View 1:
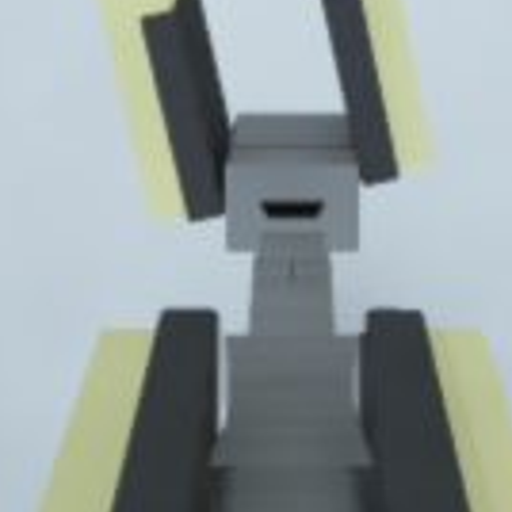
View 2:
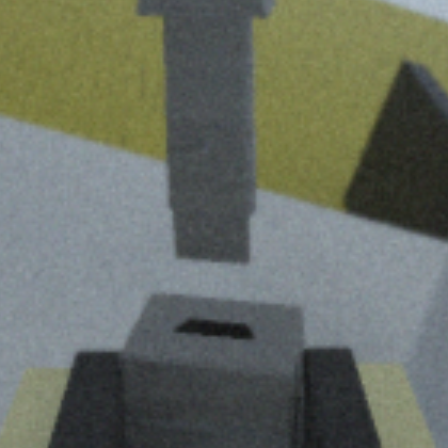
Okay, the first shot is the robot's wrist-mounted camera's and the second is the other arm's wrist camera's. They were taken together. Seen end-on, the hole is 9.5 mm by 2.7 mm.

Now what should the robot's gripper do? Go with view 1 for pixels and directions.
It's lined up and straight, so slide it straight in.
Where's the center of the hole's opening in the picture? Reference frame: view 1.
[292, 210]
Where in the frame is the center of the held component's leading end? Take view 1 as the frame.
[292, 238]
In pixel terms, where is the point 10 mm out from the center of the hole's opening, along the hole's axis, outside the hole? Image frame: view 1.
[292, 242]
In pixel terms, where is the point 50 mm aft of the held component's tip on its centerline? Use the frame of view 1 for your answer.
[290, 507]
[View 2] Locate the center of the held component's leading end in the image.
[213, 257]
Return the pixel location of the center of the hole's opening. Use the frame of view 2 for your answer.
[215, 328]
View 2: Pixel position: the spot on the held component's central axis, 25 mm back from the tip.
[208, 49]
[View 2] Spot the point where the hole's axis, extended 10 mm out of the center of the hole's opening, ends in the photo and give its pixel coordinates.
[213, 248]
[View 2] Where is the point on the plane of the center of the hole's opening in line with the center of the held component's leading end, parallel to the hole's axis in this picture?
[215, 328]
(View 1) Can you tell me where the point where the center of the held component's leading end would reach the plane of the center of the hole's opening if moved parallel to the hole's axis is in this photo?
[292, 210]
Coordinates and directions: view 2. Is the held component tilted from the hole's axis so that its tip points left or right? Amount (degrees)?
0 deg
